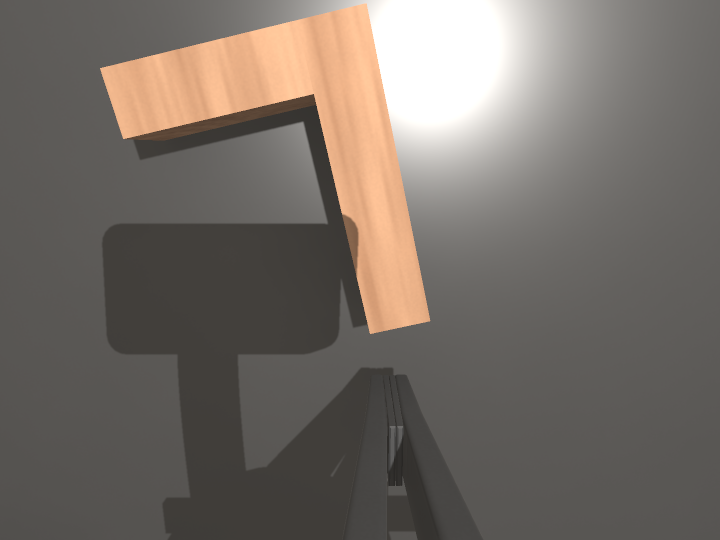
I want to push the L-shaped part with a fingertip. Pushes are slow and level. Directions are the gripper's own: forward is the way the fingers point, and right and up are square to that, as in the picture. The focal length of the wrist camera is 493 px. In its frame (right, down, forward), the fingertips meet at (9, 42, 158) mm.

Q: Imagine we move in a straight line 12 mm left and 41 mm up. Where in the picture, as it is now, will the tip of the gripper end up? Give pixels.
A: (350, 276)

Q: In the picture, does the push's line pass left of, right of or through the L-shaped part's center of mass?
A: Through it

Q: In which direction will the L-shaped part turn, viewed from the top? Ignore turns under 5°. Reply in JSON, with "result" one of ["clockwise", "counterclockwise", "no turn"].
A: {"result": "no turn"}
